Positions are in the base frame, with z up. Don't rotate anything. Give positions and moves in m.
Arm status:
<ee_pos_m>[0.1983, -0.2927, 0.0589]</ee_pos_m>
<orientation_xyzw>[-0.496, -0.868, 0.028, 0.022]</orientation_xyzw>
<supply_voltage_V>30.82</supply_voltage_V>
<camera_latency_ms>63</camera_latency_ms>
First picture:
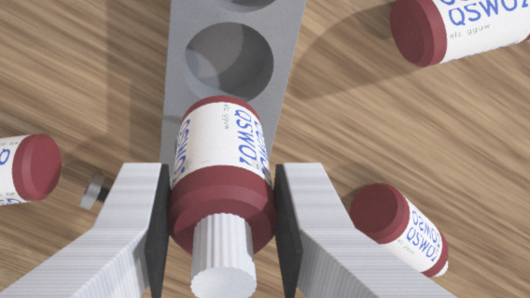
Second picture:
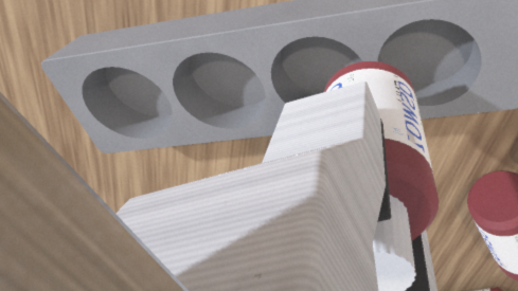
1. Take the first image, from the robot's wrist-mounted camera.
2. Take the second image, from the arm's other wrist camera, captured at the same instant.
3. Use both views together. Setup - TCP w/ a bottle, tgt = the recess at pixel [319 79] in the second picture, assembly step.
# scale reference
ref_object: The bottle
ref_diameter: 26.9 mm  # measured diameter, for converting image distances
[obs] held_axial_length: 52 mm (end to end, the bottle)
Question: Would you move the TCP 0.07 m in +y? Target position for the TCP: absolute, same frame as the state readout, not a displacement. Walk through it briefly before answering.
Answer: Now at [0.1983, -0.2927, 0.0589]
Move by [0.0000, 0.0700, 0.0000]
x: 0.1983 + 0.0000 = 0.1983
y: -0.2927 + 0.0700 = -0.2227
z: 0.0589 + 0.0000 = 0.0589
Answer: [0.1983, -0.2227, 0.0589]
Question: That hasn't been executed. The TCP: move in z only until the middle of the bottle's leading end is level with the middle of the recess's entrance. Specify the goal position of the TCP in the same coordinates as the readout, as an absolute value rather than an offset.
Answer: [0.1983, -0.2927, 0.0475]
